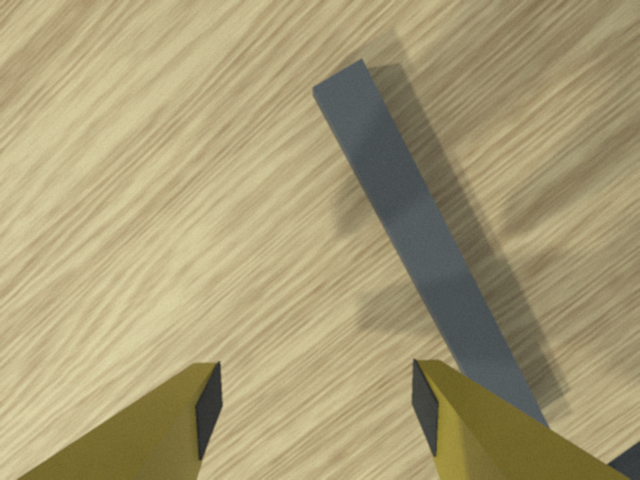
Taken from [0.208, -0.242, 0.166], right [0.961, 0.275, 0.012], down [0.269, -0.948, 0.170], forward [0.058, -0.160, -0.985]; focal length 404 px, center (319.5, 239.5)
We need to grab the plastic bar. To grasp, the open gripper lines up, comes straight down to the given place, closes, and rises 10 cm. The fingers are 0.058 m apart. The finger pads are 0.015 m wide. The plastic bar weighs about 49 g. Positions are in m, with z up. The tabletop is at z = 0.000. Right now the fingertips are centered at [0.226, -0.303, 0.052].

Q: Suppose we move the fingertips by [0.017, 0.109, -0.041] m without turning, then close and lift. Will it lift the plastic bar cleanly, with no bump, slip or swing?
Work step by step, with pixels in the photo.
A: Open fingertips: [365, 69] and [523, 69]
Their height above the table: 0.011 m
Way in: a finger hits the plastic bar at [364, 64].
Answer: No

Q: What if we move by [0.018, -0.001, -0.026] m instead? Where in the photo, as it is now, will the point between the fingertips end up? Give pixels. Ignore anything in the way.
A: [364, 361]

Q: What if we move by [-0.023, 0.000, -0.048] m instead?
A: [264, 309]

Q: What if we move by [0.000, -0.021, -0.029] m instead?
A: [302, 391]
